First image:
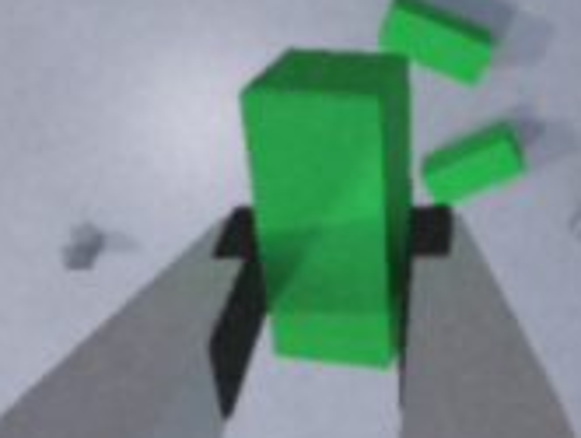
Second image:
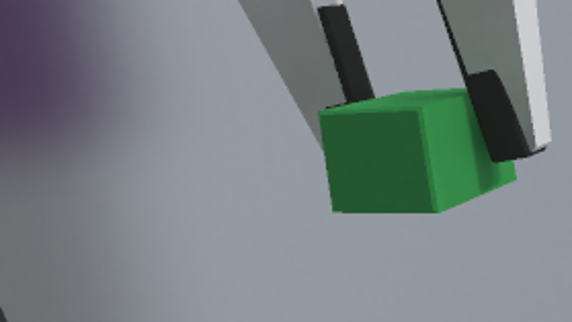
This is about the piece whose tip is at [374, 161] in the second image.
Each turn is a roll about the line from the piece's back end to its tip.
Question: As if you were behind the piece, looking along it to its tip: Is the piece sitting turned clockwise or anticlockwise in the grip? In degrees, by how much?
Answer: 9° anticlockwise
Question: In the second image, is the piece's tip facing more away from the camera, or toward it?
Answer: toward
